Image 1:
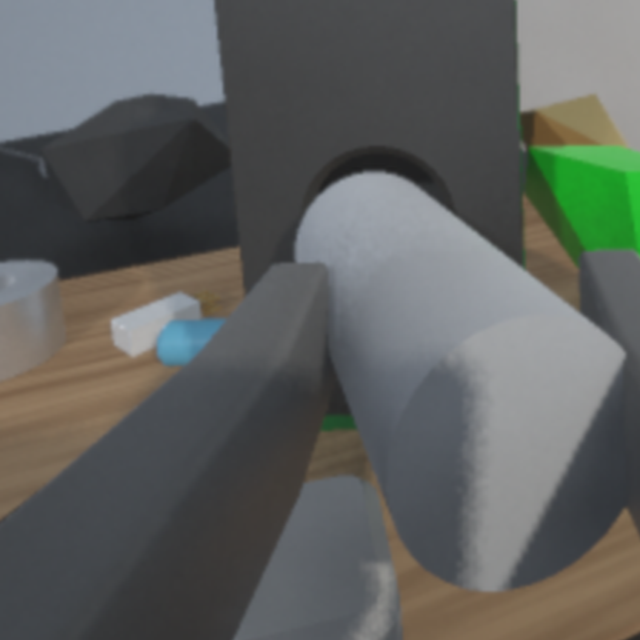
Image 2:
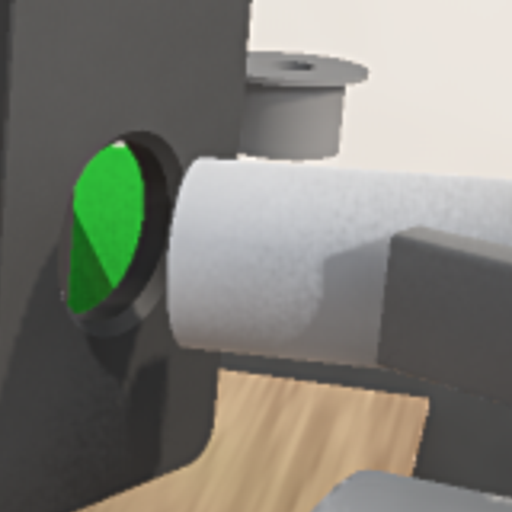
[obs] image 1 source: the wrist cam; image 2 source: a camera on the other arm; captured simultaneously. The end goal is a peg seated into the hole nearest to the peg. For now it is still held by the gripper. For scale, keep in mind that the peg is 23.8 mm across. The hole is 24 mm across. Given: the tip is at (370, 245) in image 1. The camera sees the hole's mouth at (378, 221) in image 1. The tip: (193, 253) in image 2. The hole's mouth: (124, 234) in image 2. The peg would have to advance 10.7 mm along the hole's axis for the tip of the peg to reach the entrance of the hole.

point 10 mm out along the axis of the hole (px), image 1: (371, 243)
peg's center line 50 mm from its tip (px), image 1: (482, 396)
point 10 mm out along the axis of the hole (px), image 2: (189, 251)
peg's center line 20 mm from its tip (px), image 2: (356, 267)
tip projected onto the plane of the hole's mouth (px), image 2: (124, 235)
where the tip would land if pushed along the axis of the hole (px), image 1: (378, 222)
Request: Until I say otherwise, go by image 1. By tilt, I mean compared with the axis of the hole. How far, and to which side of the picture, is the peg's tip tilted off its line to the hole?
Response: 17° to the left
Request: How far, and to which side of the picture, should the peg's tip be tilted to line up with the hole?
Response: 17° to the right
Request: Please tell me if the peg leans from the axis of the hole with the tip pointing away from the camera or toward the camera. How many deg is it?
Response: away, 10°
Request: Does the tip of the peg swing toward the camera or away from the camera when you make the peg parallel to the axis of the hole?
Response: toward
